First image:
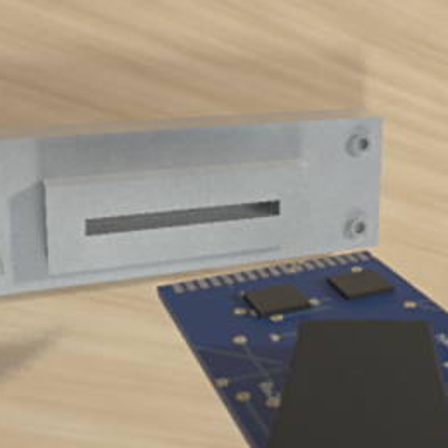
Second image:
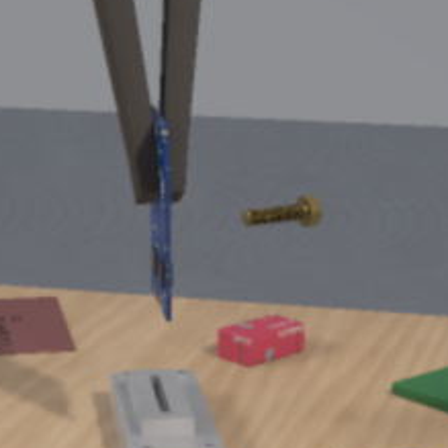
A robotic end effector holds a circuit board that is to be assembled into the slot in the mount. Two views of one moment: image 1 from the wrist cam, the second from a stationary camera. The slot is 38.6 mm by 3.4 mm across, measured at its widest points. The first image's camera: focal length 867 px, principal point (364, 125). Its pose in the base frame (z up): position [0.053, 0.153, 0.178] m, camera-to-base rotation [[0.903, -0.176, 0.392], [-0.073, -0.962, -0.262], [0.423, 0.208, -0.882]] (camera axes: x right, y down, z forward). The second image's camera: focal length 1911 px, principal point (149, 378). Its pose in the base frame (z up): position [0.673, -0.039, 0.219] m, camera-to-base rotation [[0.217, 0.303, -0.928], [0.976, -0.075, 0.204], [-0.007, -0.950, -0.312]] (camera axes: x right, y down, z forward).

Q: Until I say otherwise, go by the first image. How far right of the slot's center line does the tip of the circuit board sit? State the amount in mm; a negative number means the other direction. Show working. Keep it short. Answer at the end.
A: Tip at (267, 271), slot at (187, 217)
Gap along the axis ≈ 32.1 mm
Pushed straight in, it lands at (215, 213)
Its miss has a component of 28.0 px right
Scale that way ≈ 5.02 px/mm
Offset = 28.0 / 5.02 = 5.6 mm
Answer: +5.6

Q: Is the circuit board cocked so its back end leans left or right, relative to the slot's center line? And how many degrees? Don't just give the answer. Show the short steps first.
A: Tip at (267, 271)
10 mm back along its center line: (289, 294)
If it were straight, that would be at (288, 294)
The difference has a component of 1.2 px right
At about 6.12 px/mm, that's 1.2 / 6.12 = 0.2 mm
Its back end leans asin(0.2 / 10) = 1° that way, so its tip points left
Answer: Right, 1°
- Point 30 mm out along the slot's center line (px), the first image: (231, 271)
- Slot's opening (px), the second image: (159, 393)
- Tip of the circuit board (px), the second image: (161, 305)
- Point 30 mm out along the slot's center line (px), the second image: (159, 306)
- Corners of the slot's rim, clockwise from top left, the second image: (149, 375), (158, 375), (170, 411), (160, 412)
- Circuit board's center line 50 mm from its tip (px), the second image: (159, 153)
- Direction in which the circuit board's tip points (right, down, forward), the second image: [0.01, 0.94, 0.33]
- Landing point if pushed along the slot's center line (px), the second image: (161, 398)

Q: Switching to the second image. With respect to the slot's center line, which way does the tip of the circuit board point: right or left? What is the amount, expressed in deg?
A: 0°
